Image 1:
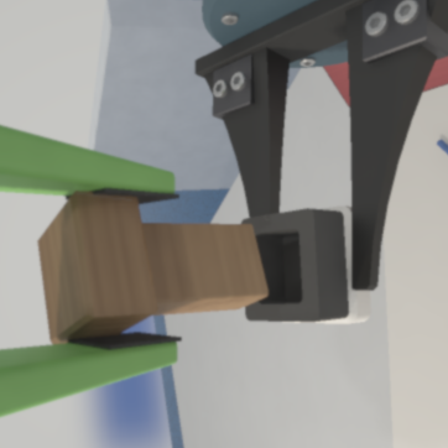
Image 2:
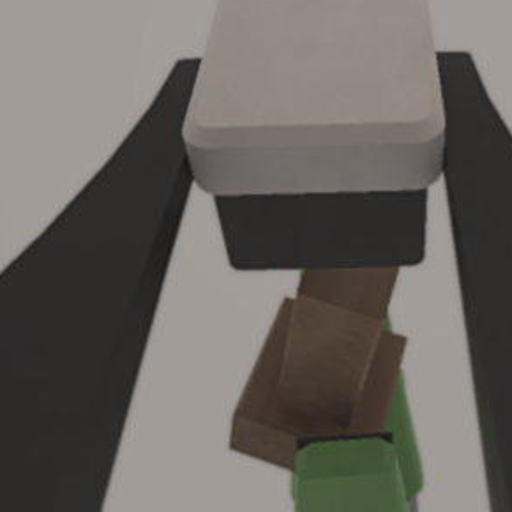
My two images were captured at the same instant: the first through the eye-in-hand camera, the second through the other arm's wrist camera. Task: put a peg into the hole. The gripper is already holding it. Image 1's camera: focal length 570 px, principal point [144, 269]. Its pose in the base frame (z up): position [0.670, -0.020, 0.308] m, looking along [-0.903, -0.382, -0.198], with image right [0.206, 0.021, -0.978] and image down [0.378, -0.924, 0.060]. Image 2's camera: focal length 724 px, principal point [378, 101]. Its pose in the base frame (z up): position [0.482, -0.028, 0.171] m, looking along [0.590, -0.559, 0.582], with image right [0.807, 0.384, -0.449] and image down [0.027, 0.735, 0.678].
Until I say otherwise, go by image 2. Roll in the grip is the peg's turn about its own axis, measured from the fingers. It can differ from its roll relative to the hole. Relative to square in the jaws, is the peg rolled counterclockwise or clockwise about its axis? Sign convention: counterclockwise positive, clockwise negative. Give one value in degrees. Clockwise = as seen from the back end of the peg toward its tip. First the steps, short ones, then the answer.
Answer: Across its tip, its midline runs from [314, 245] to [398, 273]
Square in the fingers, that would run from [312, 256] to [399, 261]
So it's rolled about 18° counterclockwise
=> 18
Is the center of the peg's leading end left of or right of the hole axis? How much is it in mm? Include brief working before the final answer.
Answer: Tip at [356, 259], hole at [330, 182]
Gap along the axis ≈ 17.3 mm
Pushed straight in, it lands at [352, 181]
Its miss has a component of 21.9 px right
Scale that way ≈ 7.15 px/mm
Offset = 21.9 / 7.15 = 3.1 mm
=> right, 3.1 mm
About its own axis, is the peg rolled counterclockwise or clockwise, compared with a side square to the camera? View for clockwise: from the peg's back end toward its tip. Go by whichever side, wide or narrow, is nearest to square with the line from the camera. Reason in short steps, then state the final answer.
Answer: Across its tip, its midline runs from [314, 245] to [398, 273]
Square to the camera, that would run from [314, 247] to [399, 270]
So it's rolled about 4° counterclockwise
=> counterclockwise
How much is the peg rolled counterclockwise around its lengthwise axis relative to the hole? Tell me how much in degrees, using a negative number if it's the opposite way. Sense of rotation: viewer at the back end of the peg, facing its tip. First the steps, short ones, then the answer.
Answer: Across its tip, its midline runs from [314, 245] to [398, 273]
Matched to the hole, that would run from [312, 254] to [399, 263]
So it's rolled about 16° counterclockwise
=> 16
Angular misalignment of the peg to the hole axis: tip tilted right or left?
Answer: right
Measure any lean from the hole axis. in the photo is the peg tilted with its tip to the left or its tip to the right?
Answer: right
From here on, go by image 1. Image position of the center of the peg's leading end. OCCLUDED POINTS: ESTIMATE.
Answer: [243, 267]
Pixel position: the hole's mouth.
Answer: [277, 267]
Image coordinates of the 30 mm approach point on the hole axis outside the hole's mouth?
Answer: [198, 268]
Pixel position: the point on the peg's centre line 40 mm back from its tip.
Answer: [95, 272]
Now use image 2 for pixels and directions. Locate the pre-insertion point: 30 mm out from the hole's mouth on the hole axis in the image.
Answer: [340, 307]
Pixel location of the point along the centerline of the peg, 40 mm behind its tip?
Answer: [322, 389]
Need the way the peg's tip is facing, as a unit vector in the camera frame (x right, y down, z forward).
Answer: [0.18, -0.76, -0.63]
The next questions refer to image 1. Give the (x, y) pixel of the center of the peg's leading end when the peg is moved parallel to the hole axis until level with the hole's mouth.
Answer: [286, 266]
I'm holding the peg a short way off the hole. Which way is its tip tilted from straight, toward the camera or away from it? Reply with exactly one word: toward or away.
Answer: toward
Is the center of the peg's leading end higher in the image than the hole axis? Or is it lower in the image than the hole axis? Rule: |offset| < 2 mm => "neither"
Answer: neither
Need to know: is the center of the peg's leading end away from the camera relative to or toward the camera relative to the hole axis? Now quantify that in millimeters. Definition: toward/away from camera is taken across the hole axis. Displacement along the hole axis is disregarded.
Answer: toward, 3.1 mm
